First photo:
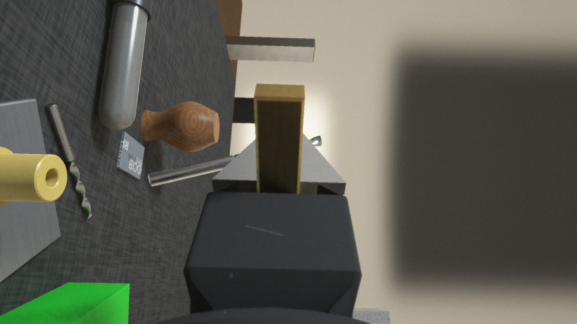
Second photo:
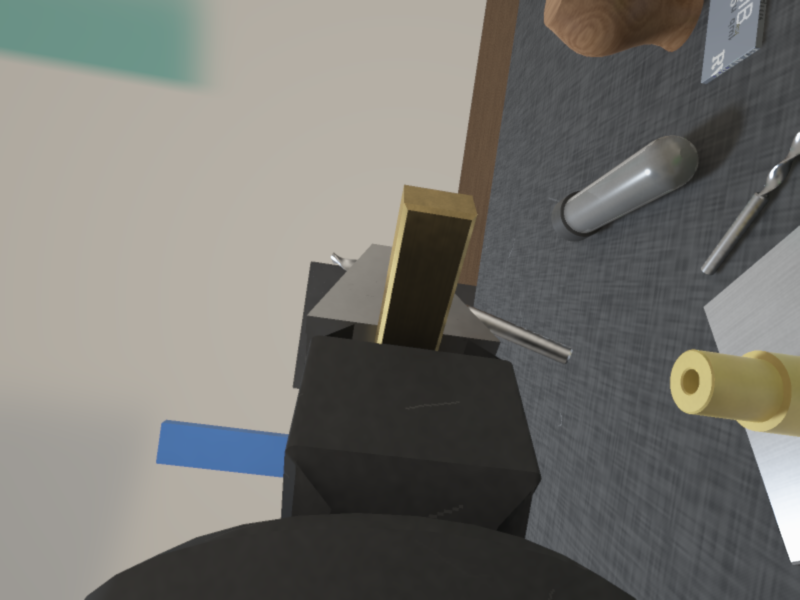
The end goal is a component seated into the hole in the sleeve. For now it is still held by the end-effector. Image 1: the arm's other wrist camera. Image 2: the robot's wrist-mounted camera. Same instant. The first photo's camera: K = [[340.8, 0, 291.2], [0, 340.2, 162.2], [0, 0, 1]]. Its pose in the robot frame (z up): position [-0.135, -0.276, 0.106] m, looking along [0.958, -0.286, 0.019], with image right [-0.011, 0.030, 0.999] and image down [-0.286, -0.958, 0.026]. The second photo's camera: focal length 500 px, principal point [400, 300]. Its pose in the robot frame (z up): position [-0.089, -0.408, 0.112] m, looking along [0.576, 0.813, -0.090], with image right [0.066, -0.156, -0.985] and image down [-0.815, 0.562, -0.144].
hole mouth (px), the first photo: [52, 178]
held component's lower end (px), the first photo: [149, 180]
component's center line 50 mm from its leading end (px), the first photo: [290, 147]
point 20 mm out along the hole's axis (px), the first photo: [117, 179]
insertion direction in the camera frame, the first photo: [-1.00, -0.03, -0.02]
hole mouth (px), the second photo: [689, 381]
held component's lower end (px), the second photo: [569, 356]
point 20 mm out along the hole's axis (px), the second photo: [607, 369]
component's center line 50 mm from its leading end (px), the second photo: [376, 276]
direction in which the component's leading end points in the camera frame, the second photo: [0.89, 0.38, -0.26]
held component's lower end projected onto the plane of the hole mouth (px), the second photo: [689, 373]
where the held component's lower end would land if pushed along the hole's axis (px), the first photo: [56, 178]
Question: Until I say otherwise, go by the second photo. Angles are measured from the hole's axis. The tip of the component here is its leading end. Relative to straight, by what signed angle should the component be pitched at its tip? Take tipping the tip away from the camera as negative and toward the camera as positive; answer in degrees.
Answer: -20°
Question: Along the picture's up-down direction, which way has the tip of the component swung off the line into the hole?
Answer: Downward
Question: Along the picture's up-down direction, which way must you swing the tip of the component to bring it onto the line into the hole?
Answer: Upward
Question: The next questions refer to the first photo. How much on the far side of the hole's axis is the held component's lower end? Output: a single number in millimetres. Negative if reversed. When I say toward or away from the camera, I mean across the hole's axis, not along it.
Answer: +2
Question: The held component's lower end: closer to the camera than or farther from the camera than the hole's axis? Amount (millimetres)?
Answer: farther, 2 mm
